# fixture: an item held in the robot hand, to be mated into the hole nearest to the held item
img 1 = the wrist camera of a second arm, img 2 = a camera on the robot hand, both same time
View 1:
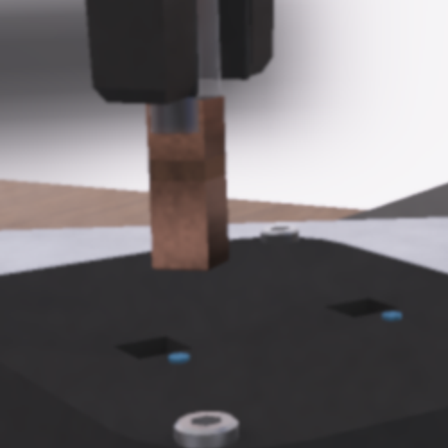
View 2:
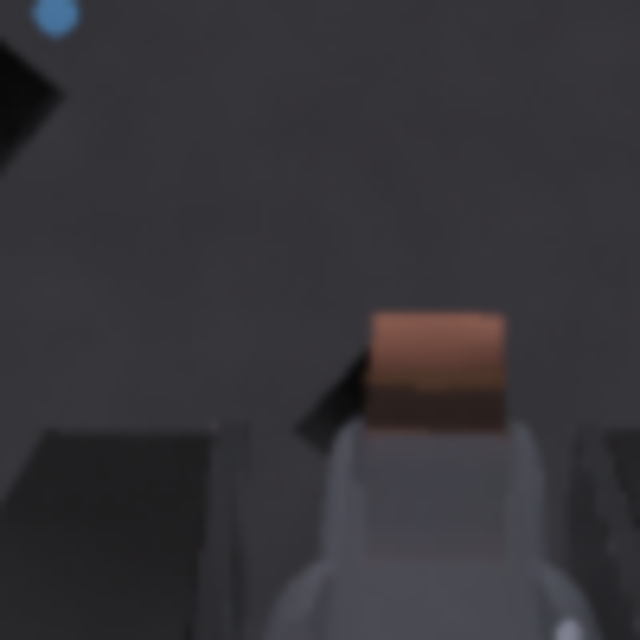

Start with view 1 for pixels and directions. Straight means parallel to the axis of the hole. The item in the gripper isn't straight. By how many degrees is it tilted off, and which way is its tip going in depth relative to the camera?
2°, tip toward the camera
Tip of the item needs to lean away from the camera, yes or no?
Yes
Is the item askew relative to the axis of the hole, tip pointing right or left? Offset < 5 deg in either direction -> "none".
none
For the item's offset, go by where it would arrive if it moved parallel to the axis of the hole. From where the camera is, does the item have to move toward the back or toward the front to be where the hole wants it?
back
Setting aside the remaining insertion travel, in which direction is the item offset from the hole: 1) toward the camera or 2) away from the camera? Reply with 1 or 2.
1
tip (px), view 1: [191, 265]
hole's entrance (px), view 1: [152, 347]
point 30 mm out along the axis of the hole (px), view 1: [134, 50]
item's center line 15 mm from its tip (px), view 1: [185, 111]
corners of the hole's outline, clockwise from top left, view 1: [112, 346], [166, 336], [193, 348], [138, 359]
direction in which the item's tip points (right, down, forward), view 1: [0.02, 0.98, 0.19]
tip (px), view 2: [437, 372]
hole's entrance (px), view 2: [377, 424]
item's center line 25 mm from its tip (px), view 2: [433, 581]
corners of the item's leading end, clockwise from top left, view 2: [375, 312], [501, 313], [498, 432], [374, 430]
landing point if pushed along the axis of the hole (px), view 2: [429, 314]
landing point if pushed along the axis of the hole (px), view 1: [196, 357]
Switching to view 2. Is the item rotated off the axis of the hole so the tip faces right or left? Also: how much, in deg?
right, 3 deg
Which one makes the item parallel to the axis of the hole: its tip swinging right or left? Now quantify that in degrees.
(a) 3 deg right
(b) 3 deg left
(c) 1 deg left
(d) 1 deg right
b
